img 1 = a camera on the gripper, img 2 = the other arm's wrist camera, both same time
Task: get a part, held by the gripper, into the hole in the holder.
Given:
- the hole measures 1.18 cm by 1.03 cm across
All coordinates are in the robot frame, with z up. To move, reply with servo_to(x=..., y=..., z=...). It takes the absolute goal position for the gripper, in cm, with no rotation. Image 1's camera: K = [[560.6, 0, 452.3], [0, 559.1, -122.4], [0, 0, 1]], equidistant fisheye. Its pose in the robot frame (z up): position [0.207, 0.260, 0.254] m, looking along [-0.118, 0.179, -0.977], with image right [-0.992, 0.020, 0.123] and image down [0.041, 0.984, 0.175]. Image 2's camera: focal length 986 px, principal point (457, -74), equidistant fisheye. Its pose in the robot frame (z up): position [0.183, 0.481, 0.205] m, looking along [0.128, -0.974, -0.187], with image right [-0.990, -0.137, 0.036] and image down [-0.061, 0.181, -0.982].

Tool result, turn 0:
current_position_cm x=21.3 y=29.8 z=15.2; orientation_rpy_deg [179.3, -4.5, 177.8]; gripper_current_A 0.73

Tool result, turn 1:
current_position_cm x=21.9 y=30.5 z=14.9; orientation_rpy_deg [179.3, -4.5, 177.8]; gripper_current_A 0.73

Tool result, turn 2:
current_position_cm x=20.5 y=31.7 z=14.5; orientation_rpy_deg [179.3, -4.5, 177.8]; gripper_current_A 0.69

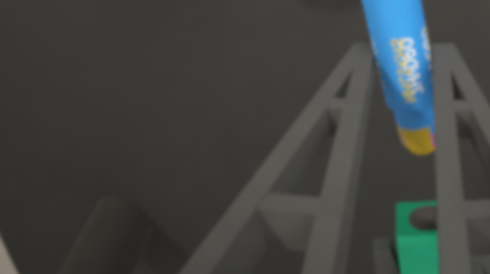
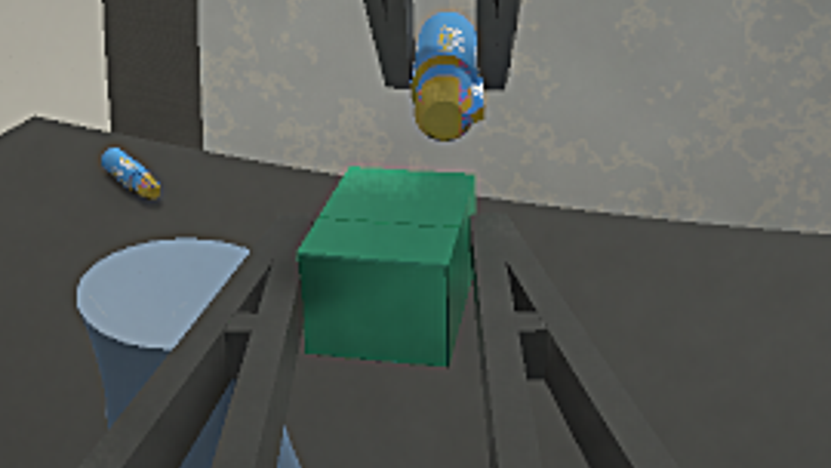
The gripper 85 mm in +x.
servo_to(x=29.0, y=31.7, z=14.5)
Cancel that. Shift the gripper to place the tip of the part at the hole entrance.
servo_to(x=20.5, y=34.4, z=14.2)
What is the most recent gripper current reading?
0.69 A
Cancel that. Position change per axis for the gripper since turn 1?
x=-1.4 y=1.2 z=-0.4
